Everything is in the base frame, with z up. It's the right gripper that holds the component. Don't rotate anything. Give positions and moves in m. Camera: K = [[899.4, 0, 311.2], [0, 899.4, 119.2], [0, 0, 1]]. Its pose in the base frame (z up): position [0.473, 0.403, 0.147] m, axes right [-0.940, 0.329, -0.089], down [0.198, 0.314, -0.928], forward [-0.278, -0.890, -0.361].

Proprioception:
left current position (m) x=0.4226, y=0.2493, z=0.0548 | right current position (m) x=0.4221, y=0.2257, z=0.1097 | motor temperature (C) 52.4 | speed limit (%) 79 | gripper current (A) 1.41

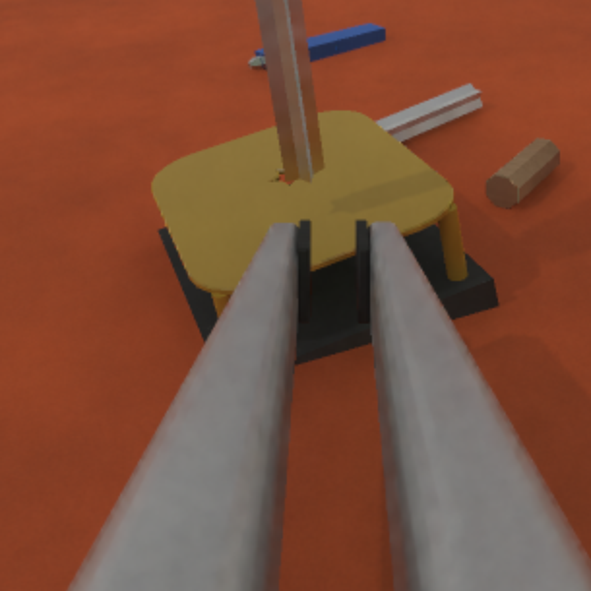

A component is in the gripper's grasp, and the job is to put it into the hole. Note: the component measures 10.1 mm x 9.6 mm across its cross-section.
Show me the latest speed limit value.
79%
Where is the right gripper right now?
x=0.4221, y=0.2257, z=0.1097
